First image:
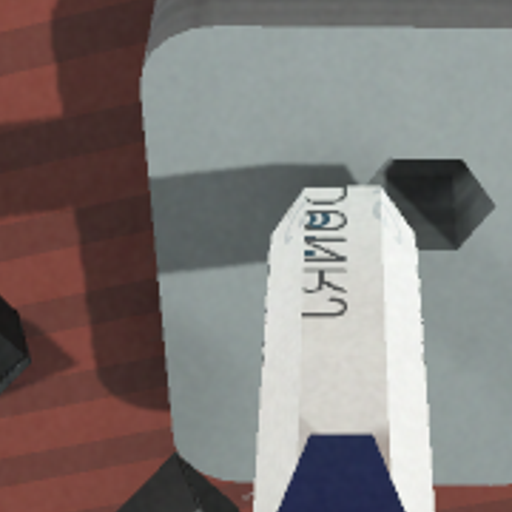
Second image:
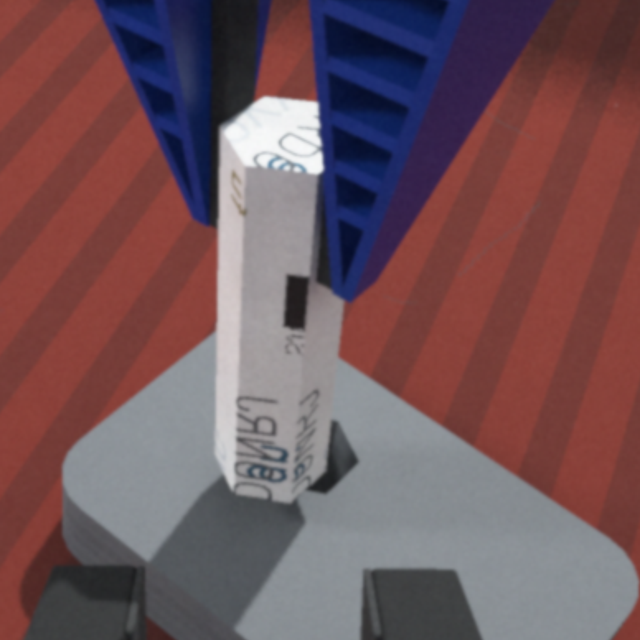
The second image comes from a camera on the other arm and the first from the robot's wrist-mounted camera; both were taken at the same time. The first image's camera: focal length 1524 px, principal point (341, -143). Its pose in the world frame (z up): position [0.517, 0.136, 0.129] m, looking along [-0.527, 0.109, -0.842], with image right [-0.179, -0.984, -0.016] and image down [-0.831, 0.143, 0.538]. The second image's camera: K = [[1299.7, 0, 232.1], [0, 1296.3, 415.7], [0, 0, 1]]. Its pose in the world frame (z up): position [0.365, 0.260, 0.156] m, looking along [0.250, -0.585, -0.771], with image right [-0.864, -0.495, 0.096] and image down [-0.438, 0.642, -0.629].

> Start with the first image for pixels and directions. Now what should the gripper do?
Swing the gripped peg's rear end 6° away from the camera, pivoting on its tip. Shift the gripped peg 0.8 cm right and 0.1 cm away from the camera. Then guide it straight in.
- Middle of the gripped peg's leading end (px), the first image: (343, 236)
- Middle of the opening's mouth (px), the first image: (423, 205)
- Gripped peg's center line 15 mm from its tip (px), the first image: (343, 342)
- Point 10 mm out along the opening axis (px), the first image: (426, 278)
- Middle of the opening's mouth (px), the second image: (305, 451)
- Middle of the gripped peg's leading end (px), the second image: (270, 462)
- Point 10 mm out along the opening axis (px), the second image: (315, 406)
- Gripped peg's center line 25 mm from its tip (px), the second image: (278, 324)
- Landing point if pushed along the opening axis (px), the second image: (265, 484)
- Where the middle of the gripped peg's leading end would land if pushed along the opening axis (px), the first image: (344, 201)
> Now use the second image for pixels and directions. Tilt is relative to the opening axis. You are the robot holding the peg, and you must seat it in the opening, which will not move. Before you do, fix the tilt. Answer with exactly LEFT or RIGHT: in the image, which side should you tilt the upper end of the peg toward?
RIGHT
